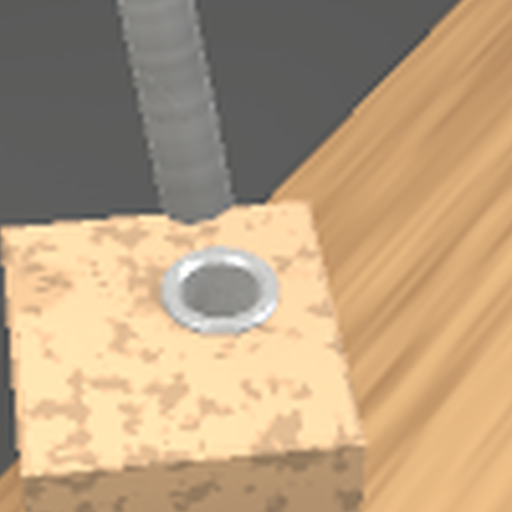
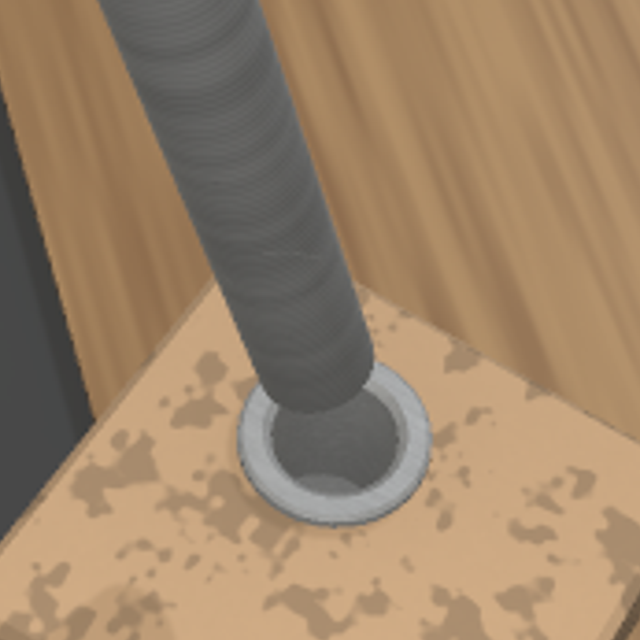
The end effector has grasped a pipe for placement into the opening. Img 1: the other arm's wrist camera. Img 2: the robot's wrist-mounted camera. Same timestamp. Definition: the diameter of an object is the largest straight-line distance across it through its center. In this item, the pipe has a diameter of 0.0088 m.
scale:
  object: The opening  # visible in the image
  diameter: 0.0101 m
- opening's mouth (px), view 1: [220, 286]
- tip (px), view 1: [197, 205]
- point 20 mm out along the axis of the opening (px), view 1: [219, 171]
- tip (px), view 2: [315, 361]
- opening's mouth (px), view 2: [335, 432]
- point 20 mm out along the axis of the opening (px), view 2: [356, 297]
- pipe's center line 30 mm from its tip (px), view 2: [225, 122]
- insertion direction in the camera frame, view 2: [-0.13, 0.54, 0.83]
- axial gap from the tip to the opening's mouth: 13.4 mm
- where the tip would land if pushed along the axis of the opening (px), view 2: [304, 448]
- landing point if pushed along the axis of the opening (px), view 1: [199, 280]
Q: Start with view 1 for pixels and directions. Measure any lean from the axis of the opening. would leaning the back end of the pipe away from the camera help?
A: no
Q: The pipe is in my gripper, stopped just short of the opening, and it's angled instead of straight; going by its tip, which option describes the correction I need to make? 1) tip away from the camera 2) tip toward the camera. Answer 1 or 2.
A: 1
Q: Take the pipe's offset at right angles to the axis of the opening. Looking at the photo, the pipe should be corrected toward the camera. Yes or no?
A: Yes
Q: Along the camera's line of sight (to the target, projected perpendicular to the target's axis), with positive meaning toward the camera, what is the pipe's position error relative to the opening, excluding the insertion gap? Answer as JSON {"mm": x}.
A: {"mm": -1.0}
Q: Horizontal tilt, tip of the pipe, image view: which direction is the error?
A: Right
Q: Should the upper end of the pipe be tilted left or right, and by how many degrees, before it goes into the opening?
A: Right, 9 degrees
